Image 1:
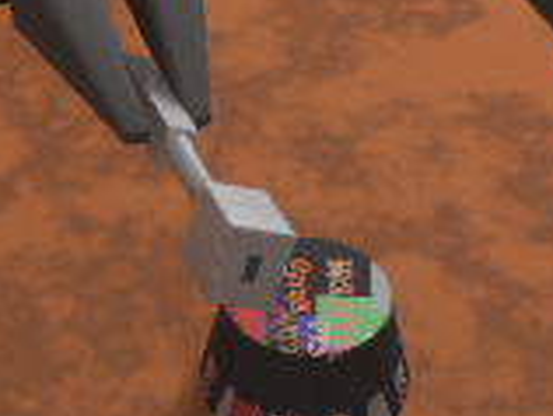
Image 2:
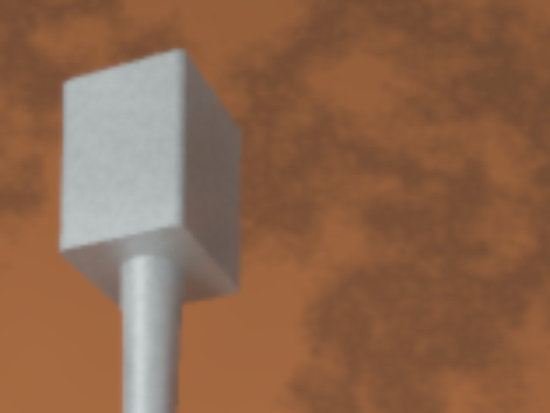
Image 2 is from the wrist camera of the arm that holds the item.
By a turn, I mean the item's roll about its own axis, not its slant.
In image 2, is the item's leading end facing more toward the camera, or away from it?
Away

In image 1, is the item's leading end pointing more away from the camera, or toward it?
Toward

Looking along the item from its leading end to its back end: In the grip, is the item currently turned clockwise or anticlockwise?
Clockwise
